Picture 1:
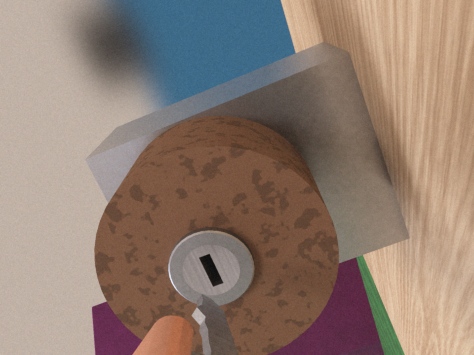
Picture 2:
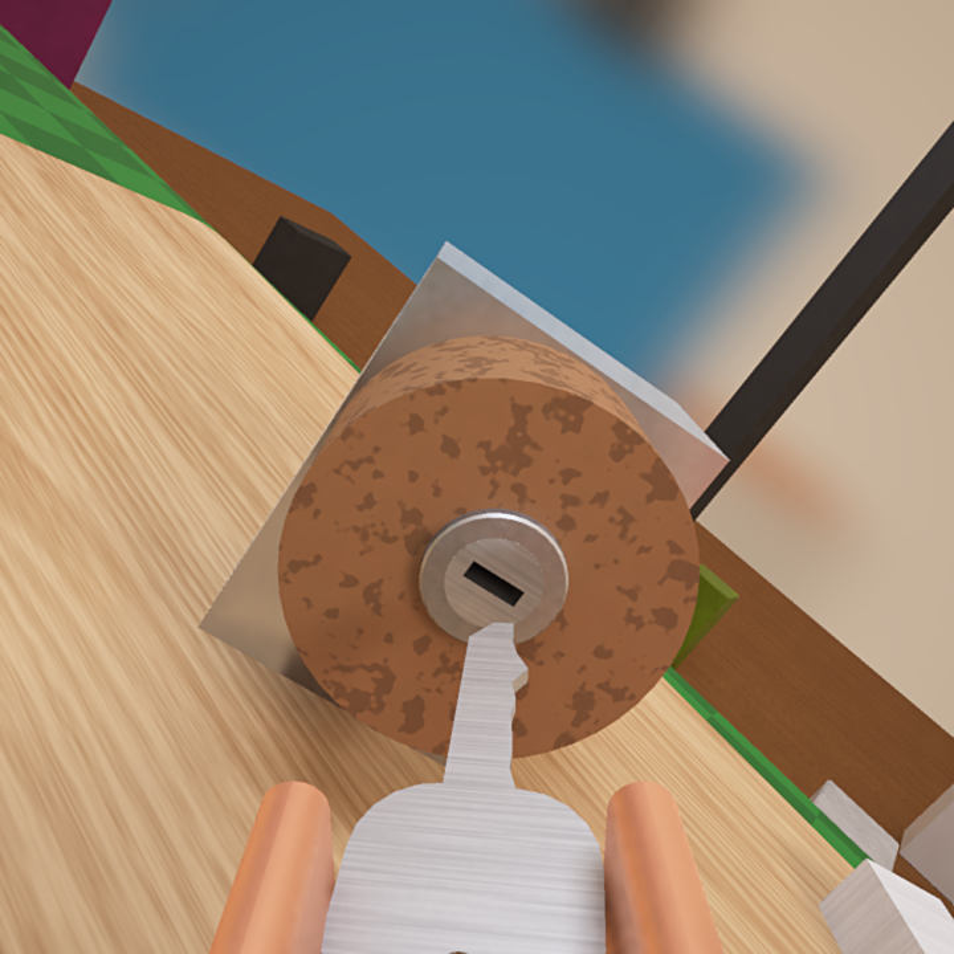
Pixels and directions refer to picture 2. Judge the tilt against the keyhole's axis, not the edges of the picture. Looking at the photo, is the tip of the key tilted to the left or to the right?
To the right.

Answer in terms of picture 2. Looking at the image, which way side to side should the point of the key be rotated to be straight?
Left

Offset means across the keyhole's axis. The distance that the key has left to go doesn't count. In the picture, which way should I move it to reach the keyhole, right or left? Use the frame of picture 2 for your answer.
left

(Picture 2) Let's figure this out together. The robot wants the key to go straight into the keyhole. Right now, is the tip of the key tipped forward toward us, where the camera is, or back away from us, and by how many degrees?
Forward toward us, 10 degrees.

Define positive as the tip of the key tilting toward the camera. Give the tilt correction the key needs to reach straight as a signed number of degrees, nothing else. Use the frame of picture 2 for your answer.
-10

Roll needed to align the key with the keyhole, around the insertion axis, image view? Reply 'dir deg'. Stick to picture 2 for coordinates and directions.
cw 34

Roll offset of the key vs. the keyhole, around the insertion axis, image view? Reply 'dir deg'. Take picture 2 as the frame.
ccw 34
